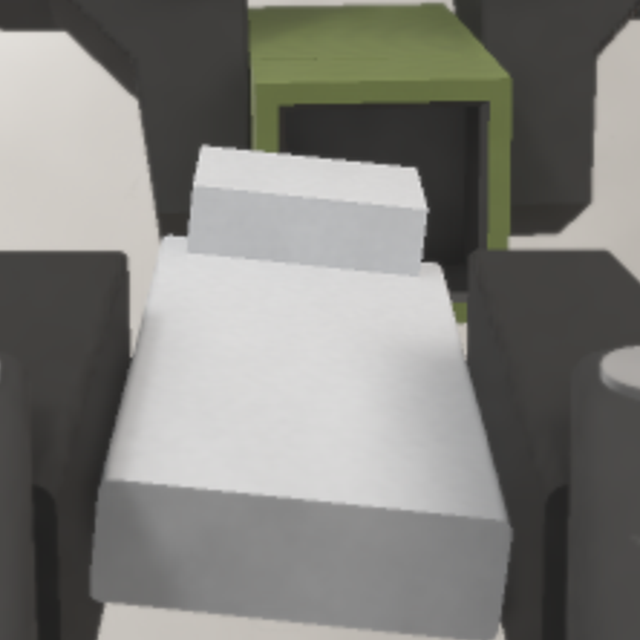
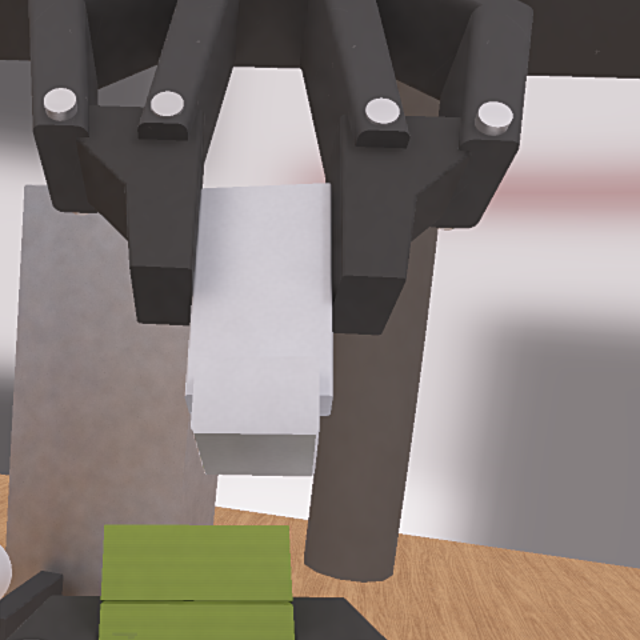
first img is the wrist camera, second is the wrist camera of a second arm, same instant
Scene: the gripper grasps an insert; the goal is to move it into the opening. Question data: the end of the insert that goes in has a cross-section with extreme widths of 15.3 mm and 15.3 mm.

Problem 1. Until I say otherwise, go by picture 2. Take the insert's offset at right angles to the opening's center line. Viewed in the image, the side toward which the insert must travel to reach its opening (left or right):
Left
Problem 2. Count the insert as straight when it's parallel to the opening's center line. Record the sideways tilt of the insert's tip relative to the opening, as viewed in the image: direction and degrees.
Left, 4°
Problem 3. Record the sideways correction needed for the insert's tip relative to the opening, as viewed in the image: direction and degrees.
Right, 4°
